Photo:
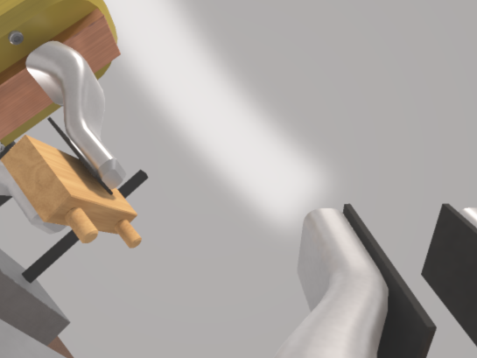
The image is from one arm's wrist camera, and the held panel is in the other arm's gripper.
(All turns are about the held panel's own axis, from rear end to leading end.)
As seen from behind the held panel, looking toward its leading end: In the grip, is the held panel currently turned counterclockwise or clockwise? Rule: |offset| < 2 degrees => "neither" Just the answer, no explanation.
Clockwise

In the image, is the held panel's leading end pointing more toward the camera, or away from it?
Toward

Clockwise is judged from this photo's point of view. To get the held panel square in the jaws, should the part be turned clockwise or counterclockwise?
Clockwise
